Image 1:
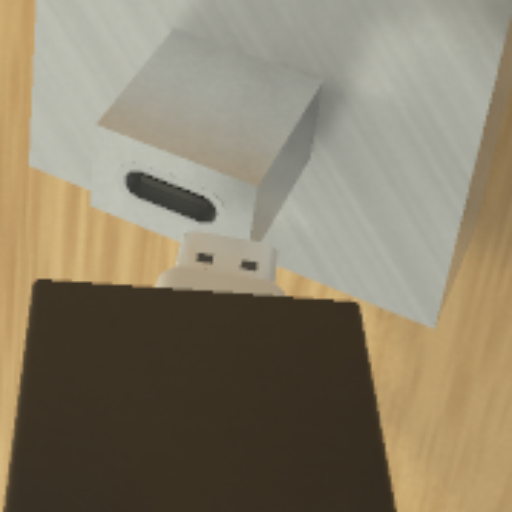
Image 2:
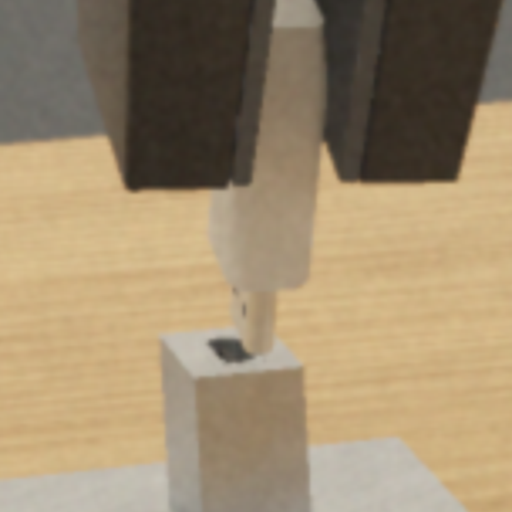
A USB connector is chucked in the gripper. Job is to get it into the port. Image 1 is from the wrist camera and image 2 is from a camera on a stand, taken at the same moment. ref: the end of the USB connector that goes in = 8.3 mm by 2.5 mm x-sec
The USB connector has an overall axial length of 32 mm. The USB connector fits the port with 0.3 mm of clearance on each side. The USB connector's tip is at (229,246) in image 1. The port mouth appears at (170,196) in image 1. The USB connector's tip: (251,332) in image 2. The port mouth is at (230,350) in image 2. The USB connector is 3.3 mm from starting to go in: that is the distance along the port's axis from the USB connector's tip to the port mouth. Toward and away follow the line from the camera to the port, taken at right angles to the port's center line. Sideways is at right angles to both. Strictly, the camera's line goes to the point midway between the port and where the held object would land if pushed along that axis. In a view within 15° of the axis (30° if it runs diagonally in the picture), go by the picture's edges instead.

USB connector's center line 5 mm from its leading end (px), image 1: (223,287)
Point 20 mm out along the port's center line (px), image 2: (218,127)
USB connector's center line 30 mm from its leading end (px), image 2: (279,22)
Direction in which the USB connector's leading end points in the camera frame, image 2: [-0.16, 0.85, 0.51]
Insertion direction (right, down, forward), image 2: [0.01, 0.96, 0.29]
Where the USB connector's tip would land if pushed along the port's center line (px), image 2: (253,369)
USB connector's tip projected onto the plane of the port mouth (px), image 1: (244,221)

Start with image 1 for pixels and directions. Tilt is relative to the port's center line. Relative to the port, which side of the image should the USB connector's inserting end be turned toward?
Right

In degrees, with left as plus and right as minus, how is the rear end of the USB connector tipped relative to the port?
-15°

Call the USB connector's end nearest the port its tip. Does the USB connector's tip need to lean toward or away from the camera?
It needs to lean toward the camera.

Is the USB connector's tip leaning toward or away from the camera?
It's leaning away from the camera.

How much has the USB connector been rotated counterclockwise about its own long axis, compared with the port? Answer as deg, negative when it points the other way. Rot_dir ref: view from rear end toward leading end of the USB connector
+1

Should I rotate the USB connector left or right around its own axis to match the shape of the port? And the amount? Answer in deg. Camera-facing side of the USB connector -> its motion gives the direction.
Right, 1°

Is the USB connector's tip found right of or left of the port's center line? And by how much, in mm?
Right, 7 mm

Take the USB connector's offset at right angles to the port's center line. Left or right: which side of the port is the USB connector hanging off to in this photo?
right
